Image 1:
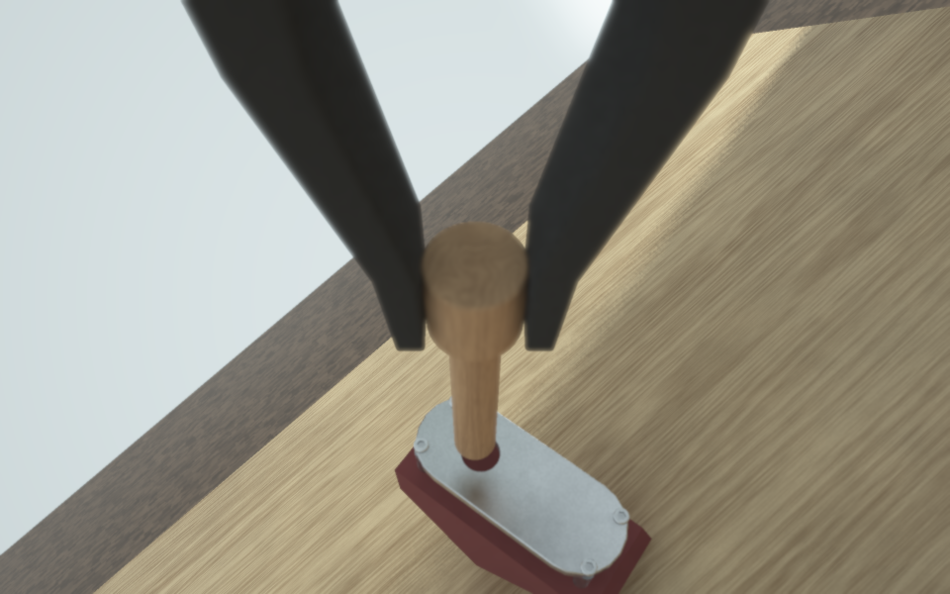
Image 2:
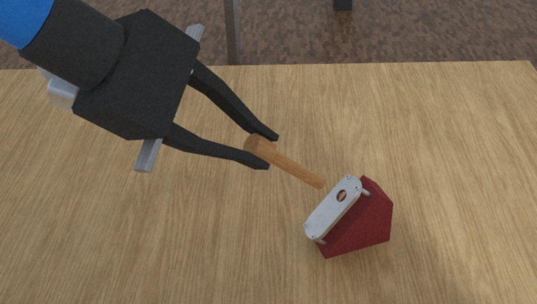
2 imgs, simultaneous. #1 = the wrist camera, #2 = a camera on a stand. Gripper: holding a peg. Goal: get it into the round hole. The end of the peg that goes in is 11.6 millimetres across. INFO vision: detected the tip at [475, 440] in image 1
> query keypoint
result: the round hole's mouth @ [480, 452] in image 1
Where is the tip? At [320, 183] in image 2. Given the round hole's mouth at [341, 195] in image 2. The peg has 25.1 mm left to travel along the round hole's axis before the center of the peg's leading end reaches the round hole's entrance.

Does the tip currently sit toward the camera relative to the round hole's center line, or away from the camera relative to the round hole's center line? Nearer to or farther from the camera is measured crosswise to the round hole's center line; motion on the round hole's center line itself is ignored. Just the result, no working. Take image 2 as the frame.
Away
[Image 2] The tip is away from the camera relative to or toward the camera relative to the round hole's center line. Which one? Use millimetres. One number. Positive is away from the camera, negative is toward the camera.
5.2
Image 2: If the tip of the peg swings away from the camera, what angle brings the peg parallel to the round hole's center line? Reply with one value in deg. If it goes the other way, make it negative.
-1
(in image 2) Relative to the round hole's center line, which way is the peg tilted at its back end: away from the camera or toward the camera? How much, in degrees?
Toward, 1 degree
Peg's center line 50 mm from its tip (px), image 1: [475, 358]
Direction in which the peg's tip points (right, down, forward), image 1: [0.00, 0.53, 0.85]
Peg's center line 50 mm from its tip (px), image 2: [282, 161]
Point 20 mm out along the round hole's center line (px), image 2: [327, 187]
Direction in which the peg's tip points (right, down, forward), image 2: [0.69, 0.40, 0.60]
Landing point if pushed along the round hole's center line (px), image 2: [338, 193]
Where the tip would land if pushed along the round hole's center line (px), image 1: [475, 468]
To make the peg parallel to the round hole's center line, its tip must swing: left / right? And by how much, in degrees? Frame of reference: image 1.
0 degrees
